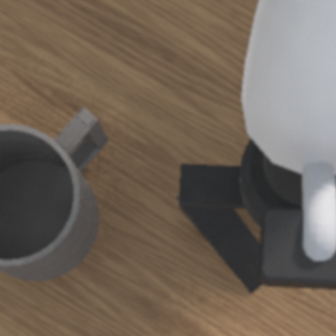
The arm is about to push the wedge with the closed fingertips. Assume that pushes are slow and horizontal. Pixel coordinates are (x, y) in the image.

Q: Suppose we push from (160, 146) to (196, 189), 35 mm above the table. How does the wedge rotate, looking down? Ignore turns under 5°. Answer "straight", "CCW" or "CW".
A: straight
